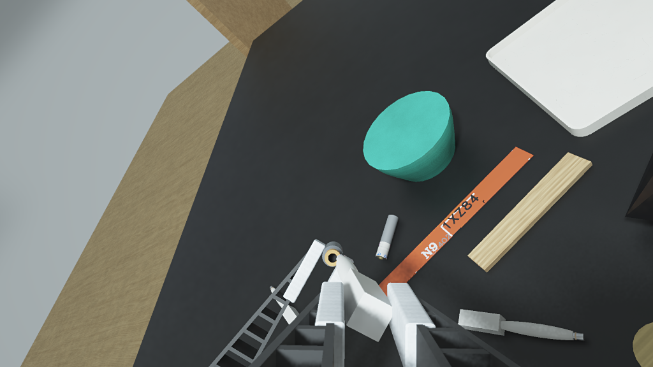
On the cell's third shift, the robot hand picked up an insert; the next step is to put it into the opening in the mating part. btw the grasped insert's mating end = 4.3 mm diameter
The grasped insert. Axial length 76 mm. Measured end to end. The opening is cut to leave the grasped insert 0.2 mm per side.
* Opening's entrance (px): [332, 258]
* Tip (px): [340, 258]
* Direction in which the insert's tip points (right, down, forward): [-0.09, -0.03, 1.00]

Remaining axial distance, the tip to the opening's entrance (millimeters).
Hard to tell when looking along the axis: roughly 0 to 20 mm. A look from the side would help.
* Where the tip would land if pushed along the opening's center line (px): [340, 258]

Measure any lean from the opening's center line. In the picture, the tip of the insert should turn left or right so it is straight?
right

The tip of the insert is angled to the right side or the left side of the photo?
It is angled to the left side.

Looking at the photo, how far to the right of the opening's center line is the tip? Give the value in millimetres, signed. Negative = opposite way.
4.1

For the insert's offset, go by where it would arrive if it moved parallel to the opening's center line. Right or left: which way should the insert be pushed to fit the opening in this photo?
It should be pushed to the left.

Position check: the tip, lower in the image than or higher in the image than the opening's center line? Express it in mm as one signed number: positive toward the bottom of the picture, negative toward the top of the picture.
0.0

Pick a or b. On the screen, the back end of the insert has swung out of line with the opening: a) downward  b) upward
a
